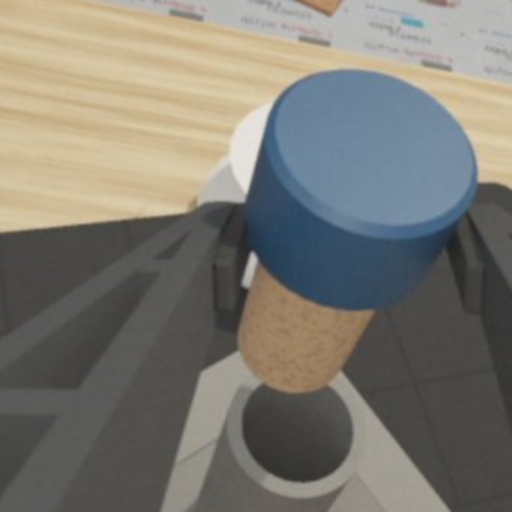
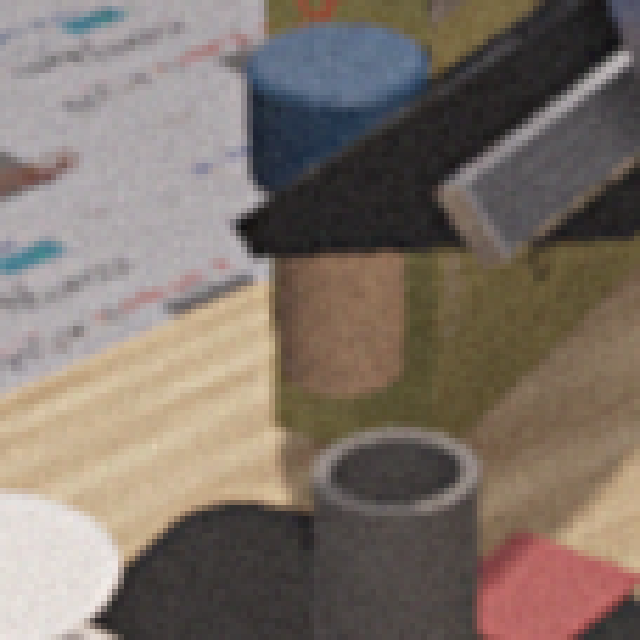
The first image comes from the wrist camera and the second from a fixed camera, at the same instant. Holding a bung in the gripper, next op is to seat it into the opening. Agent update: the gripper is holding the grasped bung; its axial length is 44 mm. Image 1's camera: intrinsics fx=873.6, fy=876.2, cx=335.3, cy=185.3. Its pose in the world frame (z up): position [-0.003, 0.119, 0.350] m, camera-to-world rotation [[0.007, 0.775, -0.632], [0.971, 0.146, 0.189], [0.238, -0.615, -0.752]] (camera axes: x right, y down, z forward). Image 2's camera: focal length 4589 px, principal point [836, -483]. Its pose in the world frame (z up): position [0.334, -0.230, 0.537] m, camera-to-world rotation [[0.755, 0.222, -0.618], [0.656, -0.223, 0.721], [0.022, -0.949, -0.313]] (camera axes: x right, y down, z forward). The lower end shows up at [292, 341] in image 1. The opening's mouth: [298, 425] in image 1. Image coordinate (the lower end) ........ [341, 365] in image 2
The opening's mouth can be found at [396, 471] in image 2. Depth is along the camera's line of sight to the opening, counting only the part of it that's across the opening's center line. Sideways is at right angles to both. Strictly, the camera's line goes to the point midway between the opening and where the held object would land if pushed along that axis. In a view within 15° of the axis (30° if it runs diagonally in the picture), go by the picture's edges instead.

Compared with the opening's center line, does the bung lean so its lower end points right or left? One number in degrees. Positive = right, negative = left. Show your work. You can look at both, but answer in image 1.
Lower end at [292, 341]
30 mm back along its center line: [343, 220]
If it were straight, that would be at [343, 220]
The difference has a component of 0.0 px right
At about 8.35 px/mm, that's 0.0 / 8.35 = 0.0 mm
Its tail end leans asin(0.0 / 30) = 0° that way
So: 0

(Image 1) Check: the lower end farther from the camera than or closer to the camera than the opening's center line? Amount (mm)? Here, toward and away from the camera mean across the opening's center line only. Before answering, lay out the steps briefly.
Image 1: lower end at [292, 341], opening at [298, 425]
Image 2: lower end at [341, 365], opening at [396, 471]
Let g be the gap along the axis, d the offset away from image 1's camera, and s the offset to the right in image 1
s ≈ -6.0 mm
In image 1 it looks 10.1 mm out along the axis: 0.44 g + 0.9 d + 0.04 s = 10.1
In image 2 it looks 13.9 mm out along the axis: 0.87 g + 0.46 d + 0.19 s = 13.9
Solving: g = 15.1 mm, d = 4.1 mm
So: Farther, 4.1 mm

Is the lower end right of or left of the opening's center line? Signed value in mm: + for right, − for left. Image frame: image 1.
-6.0
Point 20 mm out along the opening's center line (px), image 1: [328, 366]
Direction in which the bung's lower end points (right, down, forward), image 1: [-0.24, 0.61, 0.75]
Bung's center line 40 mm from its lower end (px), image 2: [337, 90]
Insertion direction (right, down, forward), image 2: [-0.02, 0.95, 0.31]
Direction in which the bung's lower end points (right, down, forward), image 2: [-0.02, 0.95, 0.31]
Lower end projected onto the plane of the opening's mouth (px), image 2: [342, 467]
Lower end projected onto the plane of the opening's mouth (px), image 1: [273, 387]

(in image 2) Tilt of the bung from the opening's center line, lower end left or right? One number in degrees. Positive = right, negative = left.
0
